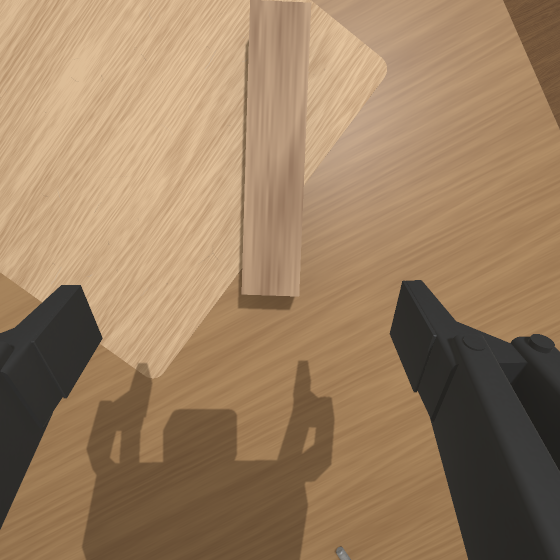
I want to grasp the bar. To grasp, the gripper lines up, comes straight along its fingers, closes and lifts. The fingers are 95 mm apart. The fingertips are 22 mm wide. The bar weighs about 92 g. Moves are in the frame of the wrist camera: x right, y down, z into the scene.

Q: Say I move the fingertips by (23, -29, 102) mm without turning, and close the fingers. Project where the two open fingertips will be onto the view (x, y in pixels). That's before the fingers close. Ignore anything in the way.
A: (222, 250) and (375, 248)

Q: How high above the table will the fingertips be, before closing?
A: 19 mm

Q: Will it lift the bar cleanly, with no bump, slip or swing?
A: Yes.

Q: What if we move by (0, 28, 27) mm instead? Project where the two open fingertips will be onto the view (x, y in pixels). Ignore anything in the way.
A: (130, 378) and (372, 374)

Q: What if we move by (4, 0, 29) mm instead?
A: (142, 305) and (379, 302)

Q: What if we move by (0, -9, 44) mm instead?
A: (148, 282) and (361, 279)

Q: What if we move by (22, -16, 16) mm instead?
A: (178, 265) and (440, 261)

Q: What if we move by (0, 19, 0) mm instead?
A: (92, 372) and (395, 367)

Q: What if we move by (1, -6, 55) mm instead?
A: (158, 288) and (357, 285)

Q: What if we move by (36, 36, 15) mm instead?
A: (216, 409) and (479, 404)

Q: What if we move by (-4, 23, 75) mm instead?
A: (162, 341) and (340, 338)
